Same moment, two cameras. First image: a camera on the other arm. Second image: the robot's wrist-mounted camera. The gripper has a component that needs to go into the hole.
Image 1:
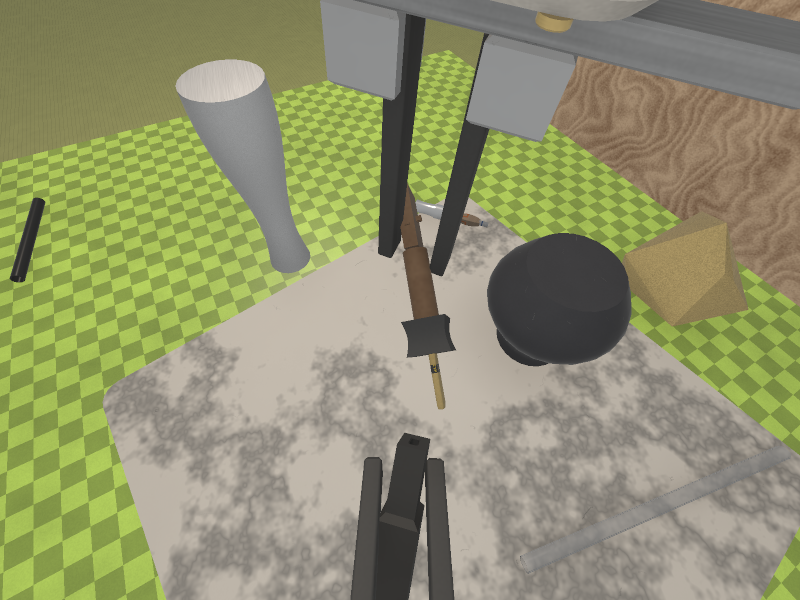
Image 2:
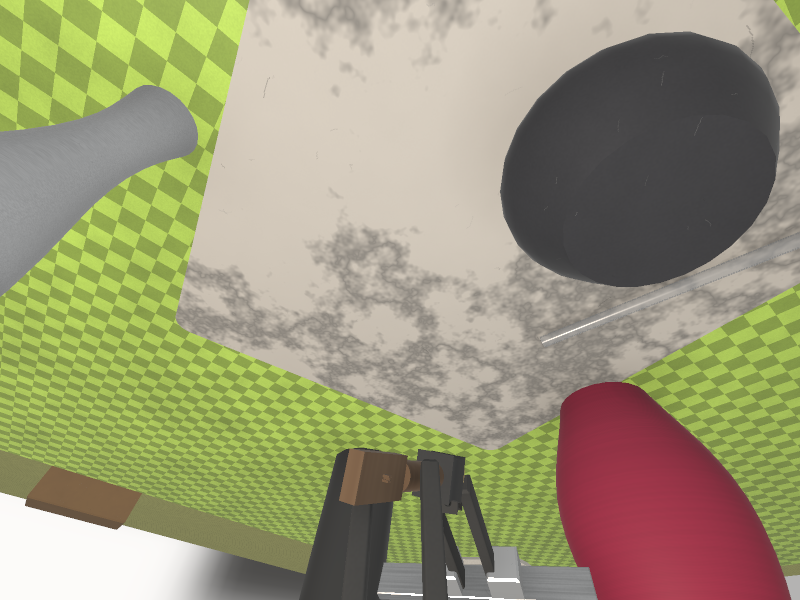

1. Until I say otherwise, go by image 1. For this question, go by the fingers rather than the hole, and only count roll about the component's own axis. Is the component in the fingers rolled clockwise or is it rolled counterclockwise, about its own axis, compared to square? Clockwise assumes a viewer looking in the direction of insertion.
Clockwise
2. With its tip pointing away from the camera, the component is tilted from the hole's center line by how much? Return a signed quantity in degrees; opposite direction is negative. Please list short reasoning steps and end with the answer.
If it were straight, the component would be seen about 79° from end-on
It's seen about 82° from end-on
Its back end leans 82 - 79 = 3° away from the camera, so its tip points towards the camera
So: -3
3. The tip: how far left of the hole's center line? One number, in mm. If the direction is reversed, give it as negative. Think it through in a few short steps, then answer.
Tip at (442, 408), hole at (414, 441)
Gap along the axis ≈ 8.8 mm
Pushed straight in, it lands at (437, 437)
Its miss has a component of 21.6 px right
Scale that way ≈ 3.42 px/mm
Offset = 21.6 / 3.42 = 6.3 mm
So: -6.3
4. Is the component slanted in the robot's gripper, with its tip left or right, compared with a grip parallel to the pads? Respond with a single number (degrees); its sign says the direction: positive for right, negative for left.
30
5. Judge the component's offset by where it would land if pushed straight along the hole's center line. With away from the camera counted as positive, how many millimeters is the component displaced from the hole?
9.1 mm
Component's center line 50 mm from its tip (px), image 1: (415, 254)
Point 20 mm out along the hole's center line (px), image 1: (426, 371)
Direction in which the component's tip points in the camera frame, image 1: [0.16, 0.97, -0.18]
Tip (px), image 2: (462, 475)
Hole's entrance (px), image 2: (448, 497)
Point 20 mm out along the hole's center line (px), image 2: (445, 505)
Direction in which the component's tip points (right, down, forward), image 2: [0.50, 0.39, 0.77]
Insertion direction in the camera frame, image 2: [0.18, 0.37, 0.91]
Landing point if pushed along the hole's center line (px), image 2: (462, 473)
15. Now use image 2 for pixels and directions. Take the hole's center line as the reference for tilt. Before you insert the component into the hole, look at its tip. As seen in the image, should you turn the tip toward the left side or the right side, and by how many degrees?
The left side, 20 degrees
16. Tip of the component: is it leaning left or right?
Right.
